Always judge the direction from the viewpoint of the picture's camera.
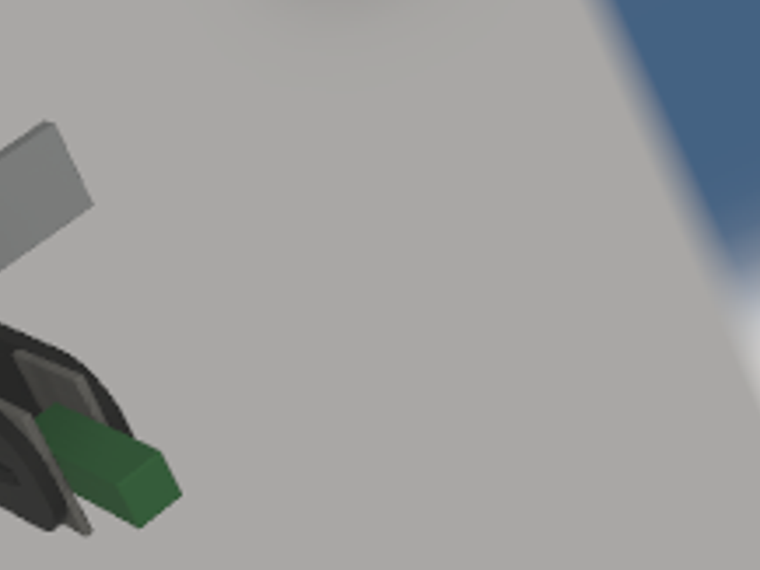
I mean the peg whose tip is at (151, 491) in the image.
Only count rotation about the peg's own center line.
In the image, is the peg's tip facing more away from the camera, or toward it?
toward
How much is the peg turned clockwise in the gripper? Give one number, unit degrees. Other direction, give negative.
-1
